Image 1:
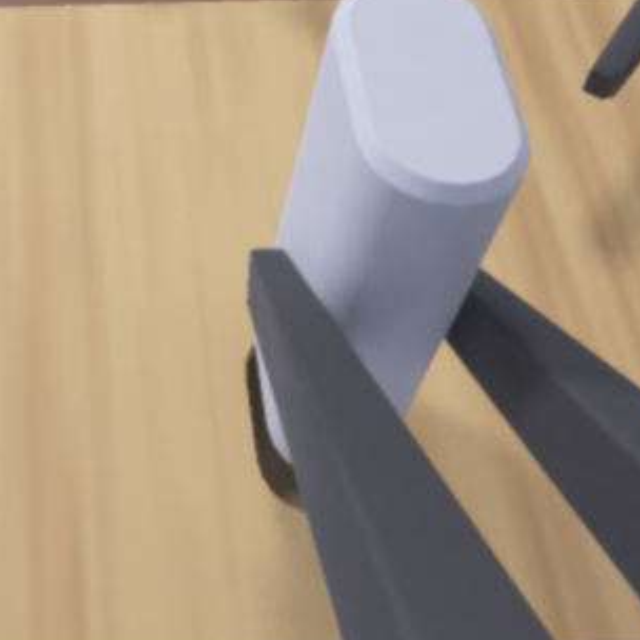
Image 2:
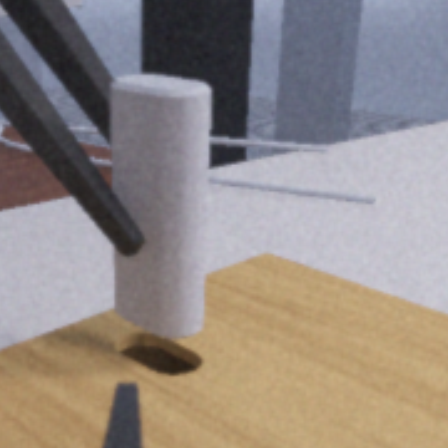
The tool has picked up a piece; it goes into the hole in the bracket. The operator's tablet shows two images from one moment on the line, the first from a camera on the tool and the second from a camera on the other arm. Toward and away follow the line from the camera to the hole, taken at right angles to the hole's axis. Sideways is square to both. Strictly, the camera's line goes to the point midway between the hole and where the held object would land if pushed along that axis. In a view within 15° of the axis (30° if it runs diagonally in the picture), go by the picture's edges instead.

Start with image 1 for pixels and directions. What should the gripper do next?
It's lined up and straight, so push it straight in.
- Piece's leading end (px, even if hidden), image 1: (318, 384)
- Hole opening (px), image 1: (308, 416)
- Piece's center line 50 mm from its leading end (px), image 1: (425, 87)
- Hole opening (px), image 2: (157, 352)
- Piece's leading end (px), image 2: (158, 320)
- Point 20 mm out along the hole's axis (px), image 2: (158, 270)
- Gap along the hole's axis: 8 mm
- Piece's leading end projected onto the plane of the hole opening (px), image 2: (157, 352)
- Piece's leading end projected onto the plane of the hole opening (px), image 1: (307, 416)
